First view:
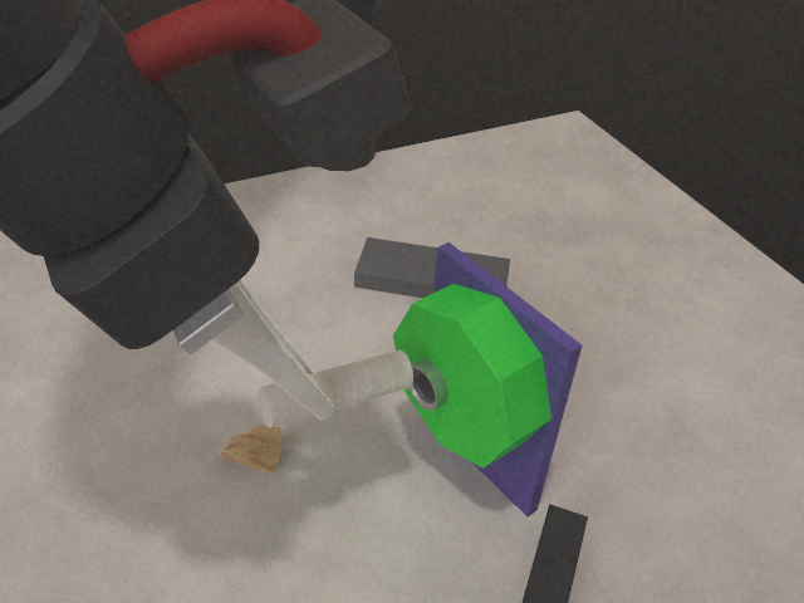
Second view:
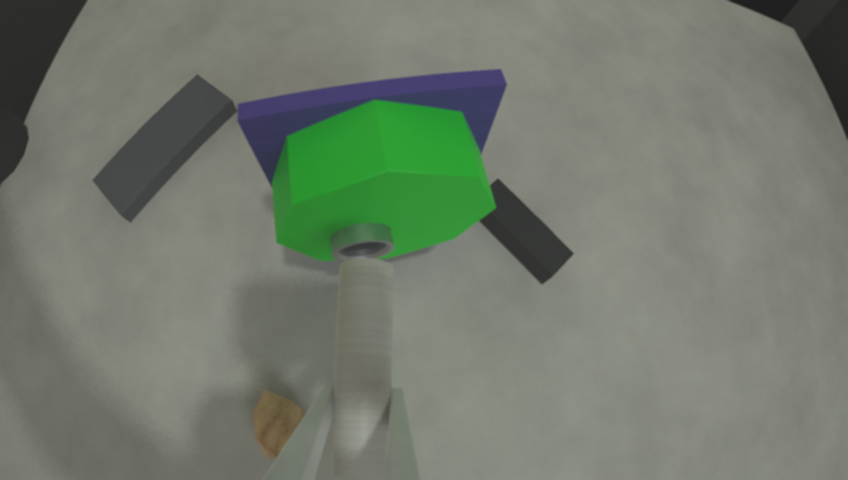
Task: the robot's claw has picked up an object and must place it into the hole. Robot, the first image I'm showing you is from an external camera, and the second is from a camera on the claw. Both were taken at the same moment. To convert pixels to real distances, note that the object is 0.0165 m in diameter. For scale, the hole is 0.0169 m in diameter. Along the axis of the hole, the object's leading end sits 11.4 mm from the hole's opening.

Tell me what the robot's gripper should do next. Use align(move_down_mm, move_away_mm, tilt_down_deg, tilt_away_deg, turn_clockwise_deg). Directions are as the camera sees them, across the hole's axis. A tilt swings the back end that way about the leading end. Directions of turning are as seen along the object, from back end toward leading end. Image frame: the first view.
align(10.6, 15.7, 11, -4, 0)

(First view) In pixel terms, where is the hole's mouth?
(421, 387)

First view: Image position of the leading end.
(404, 369)

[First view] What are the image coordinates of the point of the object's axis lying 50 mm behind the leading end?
(292, 400)

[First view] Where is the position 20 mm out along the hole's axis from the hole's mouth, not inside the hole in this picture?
(385, 407)

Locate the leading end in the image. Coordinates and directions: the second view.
(366, 267)

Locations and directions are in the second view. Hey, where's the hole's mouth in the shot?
(363, 251)

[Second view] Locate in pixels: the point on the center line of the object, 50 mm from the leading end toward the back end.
(362, 435)

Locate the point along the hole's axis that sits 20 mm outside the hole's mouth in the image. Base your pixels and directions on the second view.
(372, 306)

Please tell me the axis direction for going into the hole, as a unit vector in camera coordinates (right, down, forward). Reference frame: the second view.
[-0.20, -0.93, 0.31]

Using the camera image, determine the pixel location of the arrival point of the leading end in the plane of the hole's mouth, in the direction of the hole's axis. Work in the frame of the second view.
(361, 233)

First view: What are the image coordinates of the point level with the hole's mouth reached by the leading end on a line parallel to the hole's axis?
(424, 358)
